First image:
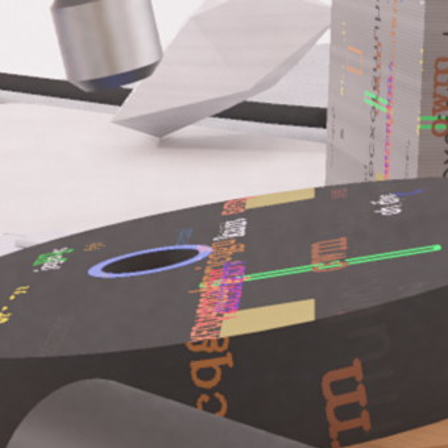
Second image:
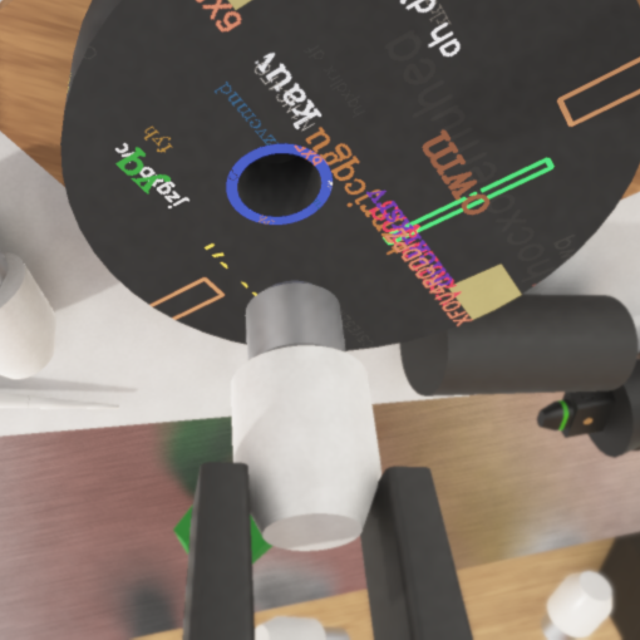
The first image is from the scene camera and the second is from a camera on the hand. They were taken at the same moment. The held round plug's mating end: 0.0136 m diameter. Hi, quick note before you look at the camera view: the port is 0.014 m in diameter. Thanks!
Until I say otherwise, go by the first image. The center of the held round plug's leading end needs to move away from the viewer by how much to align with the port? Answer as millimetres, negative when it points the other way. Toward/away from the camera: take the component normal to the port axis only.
-0.1

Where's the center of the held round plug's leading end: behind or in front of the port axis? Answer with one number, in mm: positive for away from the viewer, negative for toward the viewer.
0.1

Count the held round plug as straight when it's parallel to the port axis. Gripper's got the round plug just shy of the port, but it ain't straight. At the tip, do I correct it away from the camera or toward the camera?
Toward

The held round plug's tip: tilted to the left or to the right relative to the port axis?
right

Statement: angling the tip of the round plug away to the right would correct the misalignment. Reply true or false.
false
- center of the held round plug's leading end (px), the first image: [118, 82]
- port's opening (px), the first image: [150, 261]
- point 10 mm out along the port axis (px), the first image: [137, 191]
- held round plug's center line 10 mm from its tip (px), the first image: [101, 10]
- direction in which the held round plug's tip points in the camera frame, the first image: [0.24, 0.93, 0.27]
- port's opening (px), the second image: [279, 186]
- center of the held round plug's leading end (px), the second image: [291, 300]
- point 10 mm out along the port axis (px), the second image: [283, 228]
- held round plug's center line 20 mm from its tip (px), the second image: [302, 422]
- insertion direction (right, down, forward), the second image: [-0.04, -0.76, 0.65]
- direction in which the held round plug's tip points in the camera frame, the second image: [-0.03, -0.80, 0.60]
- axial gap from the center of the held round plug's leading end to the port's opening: 25.2 mm
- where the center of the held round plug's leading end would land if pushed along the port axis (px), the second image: [279, 185]
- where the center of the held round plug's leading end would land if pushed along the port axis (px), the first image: [150, 260]
